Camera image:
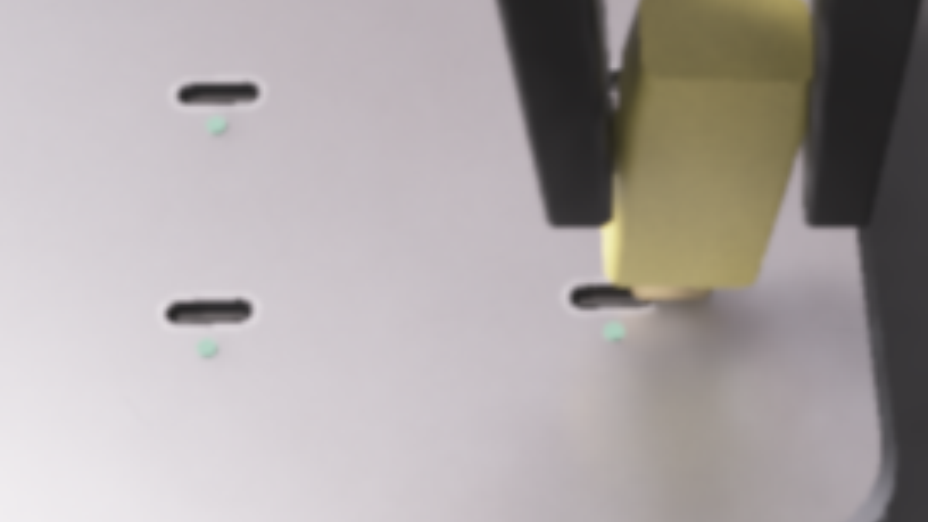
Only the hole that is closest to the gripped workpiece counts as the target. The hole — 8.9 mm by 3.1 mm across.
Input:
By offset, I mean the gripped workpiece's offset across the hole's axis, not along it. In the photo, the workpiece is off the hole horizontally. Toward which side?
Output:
The right side
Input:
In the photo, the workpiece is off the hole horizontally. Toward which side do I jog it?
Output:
The left side
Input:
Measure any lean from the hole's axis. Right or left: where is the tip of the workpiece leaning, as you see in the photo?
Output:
left
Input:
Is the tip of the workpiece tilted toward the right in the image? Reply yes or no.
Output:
no
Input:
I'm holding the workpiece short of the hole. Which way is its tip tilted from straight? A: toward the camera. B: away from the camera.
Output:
B
